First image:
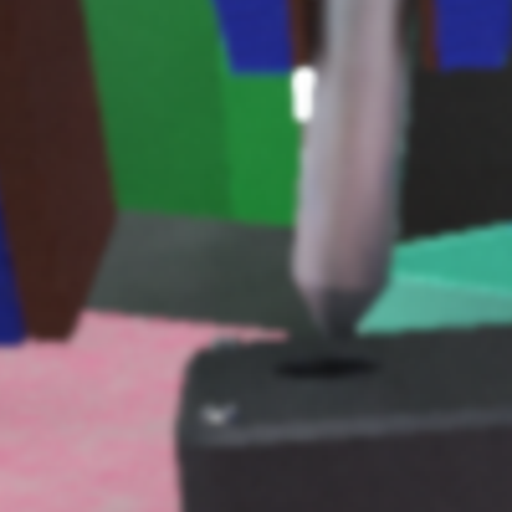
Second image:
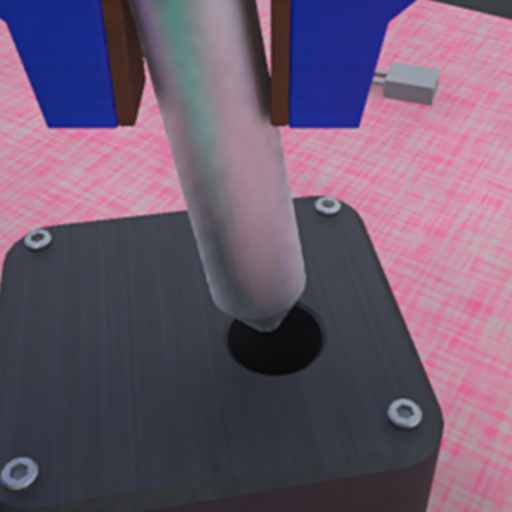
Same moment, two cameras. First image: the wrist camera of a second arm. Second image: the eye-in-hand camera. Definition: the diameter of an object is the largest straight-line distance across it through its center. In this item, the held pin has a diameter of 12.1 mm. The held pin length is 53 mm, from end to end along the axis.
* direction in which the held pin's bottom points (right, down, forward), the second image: [0.15, 0.79, 0.59]
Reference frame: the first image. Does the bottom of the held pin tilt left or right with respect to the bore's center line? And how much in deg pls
9° left
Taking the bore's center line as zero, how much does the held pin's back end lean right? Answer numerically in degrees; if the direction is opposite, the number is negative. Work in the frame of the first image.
9
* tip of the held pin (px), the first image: (337, 335)
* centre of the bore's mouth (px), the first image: (330, 365)
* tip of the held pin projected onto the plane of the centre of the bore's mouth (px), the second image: (267, 340)
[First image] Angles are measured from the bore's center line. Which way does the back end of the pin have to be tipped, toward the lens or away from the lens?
Away from the lens
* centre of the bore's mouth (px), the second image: (274, 334)
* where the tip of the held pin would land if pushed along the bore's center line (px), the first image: (339, 363)
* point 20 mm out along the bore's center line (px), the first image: (318, 206)
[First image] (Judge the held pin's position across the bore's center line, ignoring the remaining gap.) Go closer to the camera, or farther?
Closer.
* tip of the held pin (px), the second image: (267, 321)
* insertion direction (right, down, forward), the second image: [0.00, 0.80, 0.60]
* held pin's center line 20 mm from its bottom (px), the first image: (351, 175)
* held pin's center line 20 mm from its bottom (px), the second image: (240, 204)
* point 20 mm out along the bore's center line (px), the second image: (275, 221)
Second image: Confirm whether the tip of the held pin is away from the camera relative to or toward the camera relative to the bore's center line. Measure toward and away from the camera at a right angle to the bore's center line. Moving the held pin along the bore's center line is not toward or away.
toward
